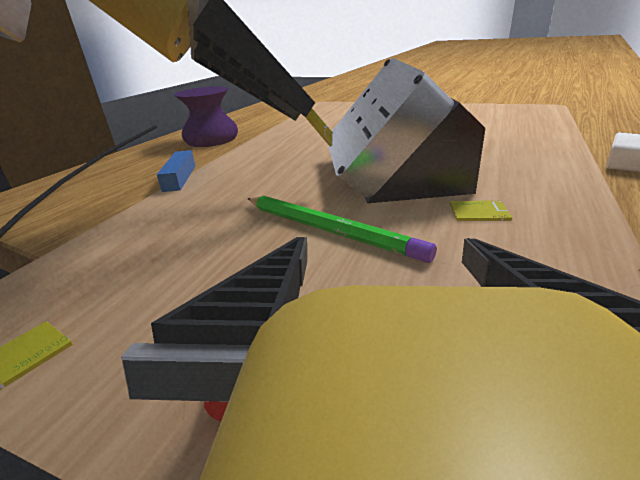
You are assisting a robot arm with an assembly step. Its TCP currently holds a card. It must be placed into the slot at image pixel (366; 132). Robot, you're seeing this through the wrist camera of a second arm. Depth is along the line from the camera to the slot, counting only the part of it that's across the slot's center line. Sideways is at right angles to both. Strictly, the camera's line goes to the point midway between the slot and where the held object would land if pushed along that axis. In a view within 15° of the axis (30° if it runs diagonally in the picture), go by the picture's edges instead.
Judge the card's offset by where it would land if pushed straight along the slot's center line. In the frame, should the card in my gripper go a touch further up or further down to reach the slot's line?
up
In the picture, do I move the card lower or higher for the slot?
Move it higher in the picture.
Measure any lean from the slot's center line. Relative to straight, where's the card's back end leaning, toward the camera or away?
It's leaning away from the camera.
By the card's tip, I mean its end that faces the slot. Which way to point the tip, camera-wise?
Away from the camera.
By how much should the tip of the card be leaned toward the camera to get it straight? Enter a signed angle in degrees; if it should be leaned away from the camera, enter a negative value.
-30°
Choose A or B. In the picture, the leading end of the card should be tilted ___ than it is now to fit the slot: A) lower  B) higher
B
